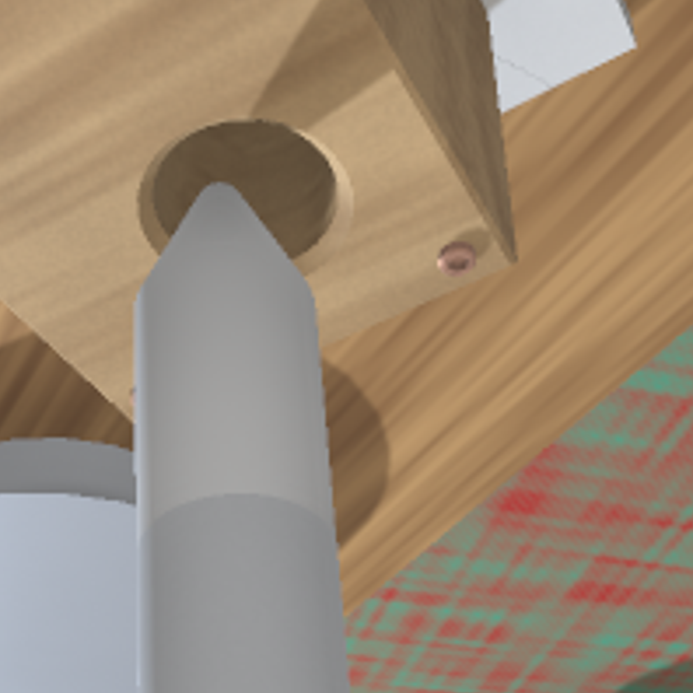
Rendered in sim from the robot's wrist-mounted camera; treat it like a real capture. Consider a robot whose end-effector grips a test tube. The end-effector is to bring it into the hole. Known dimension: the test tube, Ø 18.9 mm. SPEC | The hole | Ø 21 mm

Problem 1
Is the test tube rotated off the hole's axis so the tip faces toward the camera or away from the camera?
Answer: away
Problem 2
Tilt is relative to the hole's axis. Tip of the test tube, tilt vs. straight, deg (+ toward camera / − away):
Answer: -2°
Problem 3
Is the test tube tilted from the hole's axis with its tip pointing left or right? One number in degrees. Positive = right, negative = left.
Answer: -2
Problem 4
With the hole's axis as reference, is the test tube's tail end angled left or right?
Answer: right
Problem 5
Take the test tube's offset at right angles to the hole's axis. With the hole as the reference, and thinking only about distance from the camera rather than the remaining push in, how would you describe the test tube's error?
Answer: Closer to the camera than the target
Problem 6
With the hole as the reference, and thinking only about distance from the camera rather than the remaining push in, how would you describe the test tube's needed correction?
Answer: Further from the camera
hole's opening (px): (245, 210)
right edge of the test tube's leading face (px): (241, 200)
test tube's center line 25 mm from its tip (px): (228, 375)
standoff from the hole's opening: 3 mm
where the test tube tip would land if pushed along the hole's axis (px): (219, 180)
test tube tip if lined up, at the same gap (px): (246, 230)
